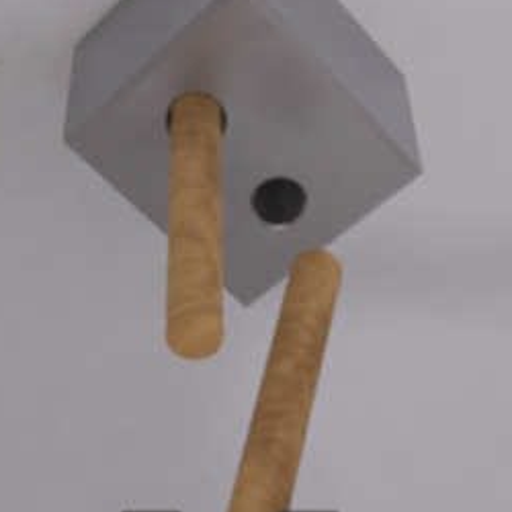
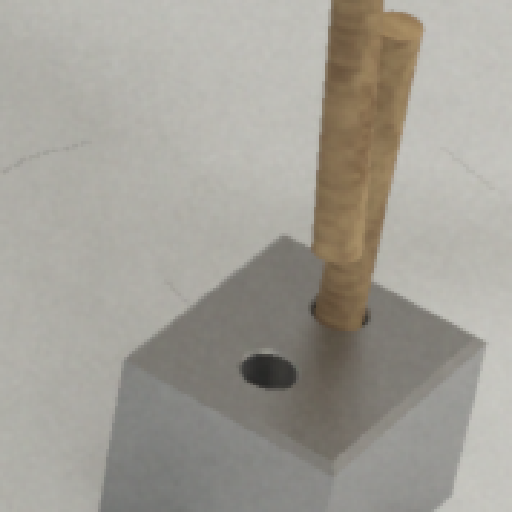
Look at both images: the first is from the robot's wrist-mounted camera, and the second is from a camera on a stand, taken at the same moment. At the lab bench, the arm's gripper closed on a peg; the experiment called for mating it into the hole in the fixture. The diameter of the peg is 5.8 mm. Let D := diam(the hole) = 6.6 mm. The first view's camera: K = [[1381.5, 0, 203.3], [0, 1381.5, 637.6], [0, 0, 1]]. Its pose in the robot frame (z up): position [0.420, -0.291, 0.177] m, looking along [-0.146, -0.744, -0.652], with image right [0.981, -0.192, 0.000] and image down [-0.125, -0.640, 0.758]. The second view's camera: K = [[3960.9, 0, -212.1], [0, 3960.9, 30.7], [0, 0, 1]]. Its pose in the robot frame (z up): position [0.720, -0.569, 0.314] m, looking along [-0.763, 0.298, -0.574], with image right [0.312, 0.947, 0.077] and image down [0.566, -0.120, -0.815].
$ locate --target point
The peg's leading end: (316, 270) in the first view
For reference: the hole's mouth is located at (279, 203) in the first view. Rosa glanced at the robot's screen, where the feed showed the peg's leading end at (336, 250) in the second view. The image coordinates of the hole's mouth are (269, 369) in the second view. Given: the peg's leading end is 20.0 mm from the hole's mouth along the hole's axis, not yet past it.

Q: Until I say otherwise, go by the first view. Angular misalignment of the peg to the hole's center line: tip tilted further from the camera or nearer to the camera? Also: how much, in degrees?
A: Nearer, 0.7 degrees

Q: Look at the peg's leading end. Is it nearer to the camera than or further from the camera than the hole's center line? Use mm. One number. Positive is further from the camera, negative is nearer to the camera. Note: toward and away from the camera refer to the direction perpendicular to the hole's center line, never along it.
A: -3.5

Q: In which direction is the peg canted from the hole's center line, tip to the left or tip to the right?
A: Right

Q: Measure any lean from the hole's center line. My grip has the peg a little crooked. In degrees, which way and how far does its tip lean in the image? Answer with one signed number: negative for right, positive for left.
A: -11.5°
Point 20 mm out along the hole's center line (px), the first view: (285, 300)
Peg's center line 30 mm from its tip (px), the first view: (272, 453)
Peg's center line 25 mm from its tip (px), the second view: (353, 47)
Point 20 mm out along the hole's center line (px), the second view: (295, 233)
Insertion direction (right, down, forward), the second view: [-0.08, 0.82, 0.57]
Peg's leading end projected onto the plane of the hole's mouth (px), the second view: (309, 387)
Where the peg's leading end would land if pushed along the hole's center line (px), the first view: (308, 174)

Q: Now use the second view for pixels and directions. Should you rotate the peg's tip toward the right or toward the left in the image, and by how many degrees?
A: Toward the left, 5.7°
